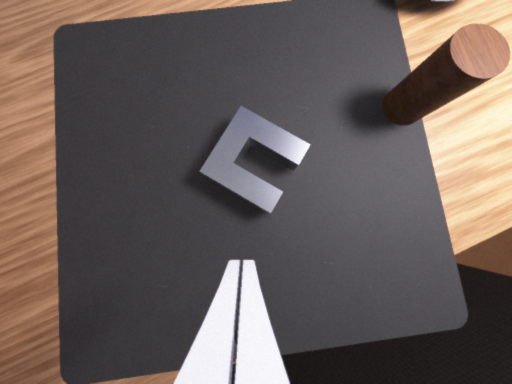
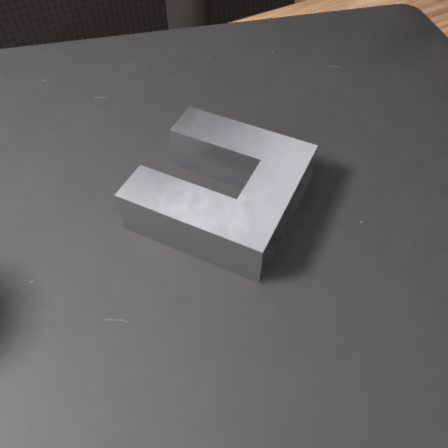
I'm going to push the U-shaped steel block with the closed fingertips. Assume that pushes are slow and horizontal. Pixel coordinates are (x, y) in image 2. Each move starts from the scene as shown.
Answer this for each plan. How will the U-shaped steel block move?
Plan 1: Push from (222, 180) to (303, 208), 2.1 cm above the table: It slides along with almost no turn.
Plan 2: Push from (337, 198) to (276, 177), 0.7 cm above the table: It slides, and turns counterclockwise by about 25° (seen from above).
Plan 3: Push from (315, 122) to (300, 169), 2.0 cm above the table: It slides, and turns clockwise by about 10° (seen from above).
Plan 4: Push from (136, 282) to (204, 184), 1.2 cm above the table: It slides, and turns clockwise by about 30° (seen from above).
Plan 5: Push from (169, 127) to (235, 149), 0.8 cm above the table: It slides, and turns clockwise by about 25° (seen from above).
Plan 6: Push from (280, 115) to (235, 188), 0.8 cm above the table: It slides along with almost no turn.
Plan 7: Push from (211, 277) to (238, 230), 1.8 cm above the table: It slides, and turns counterclockwise by about 15° (seen from above).
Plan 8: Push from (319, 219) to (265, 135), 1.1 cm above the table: It slides, and turns counterclockwise by about 35° (seen from above).
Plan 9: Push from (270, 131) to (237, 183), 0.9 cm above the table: It slides along with almost no turn.
